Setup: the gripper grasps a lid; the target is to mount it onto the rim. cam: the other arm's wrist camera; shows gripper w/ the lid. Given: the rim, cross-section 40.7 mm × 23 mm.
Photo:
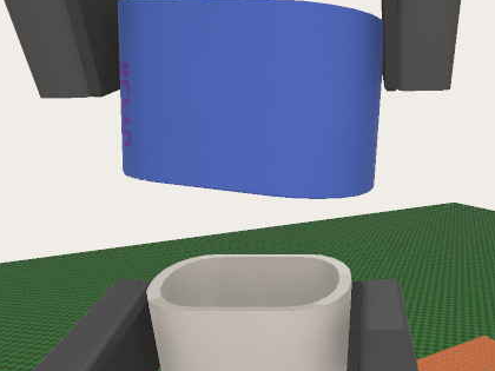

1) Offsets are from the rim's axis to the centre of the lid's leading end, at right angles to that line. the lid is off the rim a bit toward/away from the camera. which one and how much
toward, 5.9 mm
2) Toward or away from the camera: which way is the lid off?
Toward the camera
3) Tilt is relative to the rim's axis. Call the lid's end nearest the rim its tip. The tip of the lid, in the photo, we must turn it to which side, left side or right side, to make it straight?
right
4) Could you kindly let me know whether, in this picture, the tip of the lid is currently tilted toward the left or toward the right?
The tip is tilted toward the left.
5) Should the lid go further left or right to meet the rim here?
left
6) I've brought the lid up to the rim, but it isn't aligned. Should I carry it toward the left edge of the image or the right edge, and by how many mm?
The left edge, 1.6 mm
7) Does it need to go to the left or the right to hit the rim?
left
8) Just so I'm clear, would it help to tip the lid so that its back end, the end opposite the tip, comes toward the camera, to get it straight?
Yes
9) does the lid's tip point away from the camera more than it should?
no
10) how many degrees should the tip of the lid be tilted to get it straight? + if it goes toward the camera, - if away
-8°
